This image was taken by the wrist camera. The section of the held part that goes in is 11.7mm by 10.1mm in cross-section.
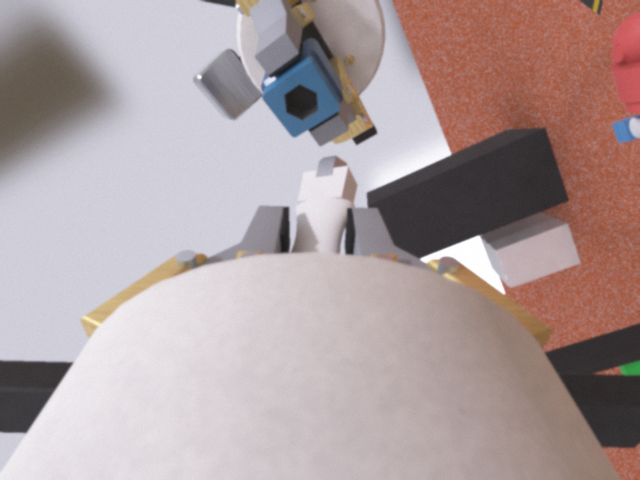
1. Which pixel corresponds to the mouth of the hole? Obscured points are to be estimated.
(301, 103)
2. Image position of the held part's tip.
(333, 164)
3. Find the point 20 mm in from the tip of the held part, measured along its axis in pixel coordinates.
(323, 212)
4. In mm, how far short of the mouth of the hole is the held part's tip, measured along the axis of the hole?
26.3 mm
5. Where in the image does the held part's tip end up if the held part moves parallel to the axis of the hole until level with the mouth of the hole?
(332, 127)
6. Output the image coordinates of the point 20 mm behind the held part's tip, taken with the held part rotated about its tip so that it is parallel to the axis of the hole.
(335, 201)
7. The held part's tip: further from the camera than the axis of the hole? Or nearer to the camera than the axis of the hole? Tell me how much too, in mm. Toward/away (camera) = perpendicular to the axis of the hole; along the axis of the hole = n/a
Further, 9.5 mm
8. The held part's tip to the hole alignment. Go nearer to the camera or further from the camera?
Nearer
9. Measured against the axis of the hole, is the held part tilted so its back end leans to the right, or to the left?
Left
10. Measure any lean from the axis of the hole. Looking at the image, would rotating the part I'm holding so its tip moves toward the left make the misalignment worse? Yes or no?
No
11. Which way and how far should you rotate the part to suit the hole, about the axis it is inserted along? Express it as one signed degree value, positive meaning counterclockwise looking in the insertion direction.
+11°
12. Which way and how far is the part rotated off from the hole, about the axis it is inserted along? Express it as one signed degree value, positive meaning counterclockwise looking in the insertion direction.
-11°
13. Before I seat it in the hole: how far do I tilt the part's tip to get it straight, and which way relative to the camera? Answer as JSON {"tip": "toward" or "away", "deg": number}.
{"tip": "away", "deg": 16}
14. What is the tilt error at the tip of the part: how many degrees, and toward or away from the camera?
16° toward the camera
